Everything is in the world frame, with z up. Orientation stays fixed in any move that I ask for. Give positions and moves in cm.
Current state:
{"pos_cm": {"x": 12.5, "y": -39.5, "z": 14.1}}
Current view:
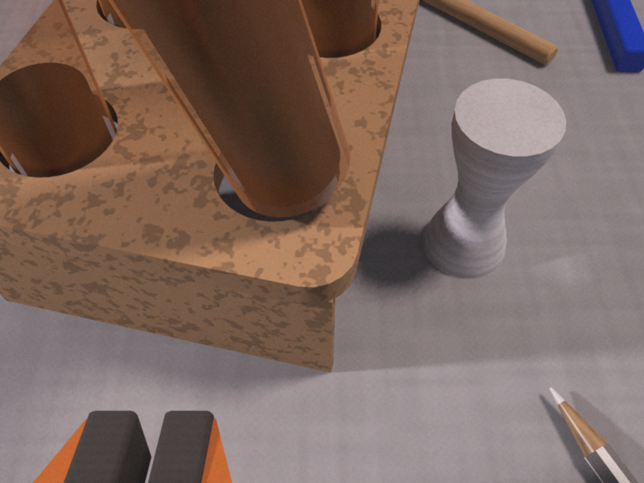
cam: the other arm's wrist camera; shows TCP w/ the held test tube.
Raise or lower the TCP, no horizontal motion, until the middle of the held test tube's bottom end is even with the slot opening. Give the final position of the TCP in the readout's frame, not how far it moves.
{"x": 12.5, "y": -39.5, "z": 13.5}
